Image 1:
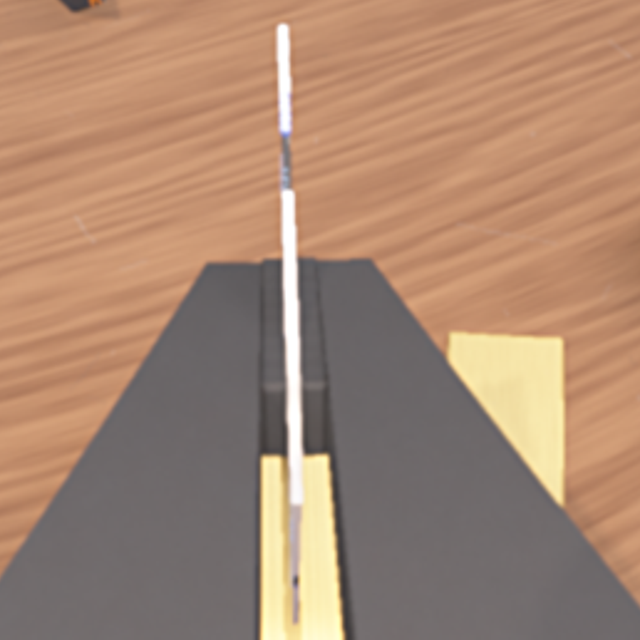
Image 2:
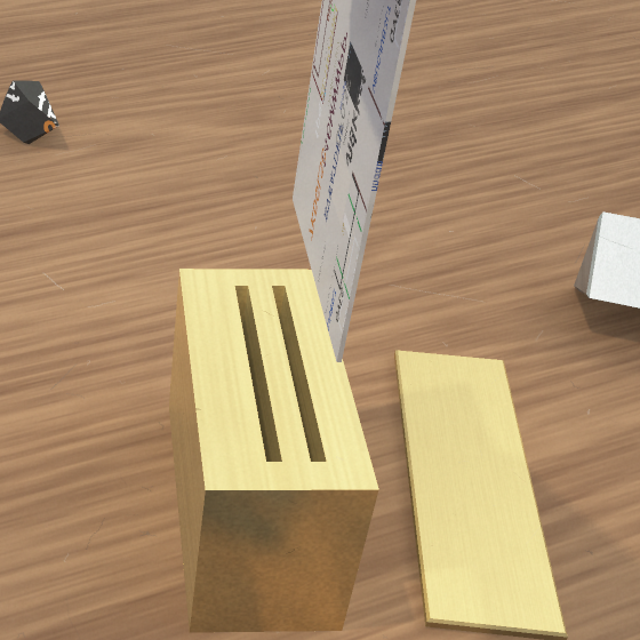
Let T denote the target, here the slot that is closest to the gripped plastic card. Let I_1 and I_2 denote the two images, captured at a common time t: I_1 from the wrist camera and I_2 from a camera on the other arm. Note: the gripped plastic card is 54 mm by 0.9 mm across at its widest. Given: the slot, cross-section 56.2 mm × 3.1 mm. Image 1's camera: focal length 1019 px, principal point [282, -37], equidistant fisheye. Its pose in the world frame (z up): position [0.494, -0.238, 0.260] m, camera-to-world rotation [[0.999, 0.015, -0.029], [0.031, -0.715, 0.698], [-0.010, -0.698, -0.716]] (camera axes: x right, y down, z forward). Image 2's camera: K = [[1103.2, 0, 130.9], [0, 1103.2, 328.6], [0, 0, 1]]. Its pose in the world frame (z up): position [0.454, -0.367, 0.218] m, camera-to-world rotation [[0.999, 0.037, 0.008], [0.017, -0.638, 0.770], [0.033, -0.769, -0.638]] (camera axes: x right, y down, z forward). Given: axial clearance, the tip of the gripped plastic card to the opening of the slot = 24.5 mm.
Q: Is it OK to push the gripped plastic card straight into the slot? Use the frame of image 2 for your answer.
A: Yes. It's lined up and straight, so guide it straight in.
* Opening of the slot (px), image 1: [289, 506]
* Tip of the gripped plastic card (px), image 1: [291, 472]
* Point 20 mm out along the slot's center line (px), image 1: [289, 480]
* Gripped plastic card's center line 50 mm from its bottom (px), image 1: [290, 368]
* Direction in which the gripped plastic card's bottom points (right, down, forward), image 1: [0.01, 0.70, 0.72]
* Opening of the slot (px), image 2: [296, 365]
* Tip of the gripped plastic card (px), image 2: [314, 273]
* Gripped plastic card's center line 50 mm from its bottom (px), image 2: [355, 40]
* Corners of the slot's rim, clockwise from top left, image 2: [271, 285], [285, 285], [326, 461], [310, 461]
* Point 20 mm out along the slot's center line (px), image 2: [309, 291]
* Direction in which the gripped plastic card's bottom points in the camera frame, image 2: [-0.03, 0.77, 0.64]
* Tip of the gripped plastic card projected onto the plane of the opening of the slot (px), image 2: [298, 365]
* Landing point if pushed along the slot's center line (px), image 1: [291, 505]
